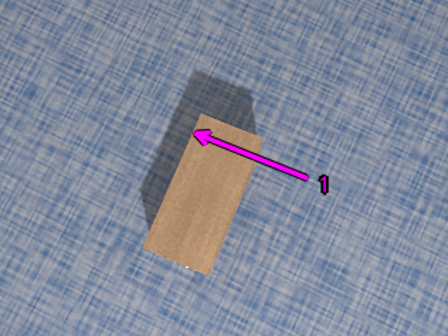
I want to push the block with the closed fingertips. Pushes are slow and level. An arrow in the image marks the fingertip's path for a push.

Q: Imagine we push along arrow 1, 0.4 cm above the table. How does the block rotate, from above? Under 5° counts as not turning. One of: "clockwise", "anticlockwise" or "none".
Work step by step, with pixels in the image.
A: The push goes from [305, 177] to [196, 133].
In the image, it goes mostly left.
The center of mass is at [205, 198].
The push's line passes above the center of mass.
Pushing left, above the center of mass, turns it counterclockwise.
Answer: anticlockwise
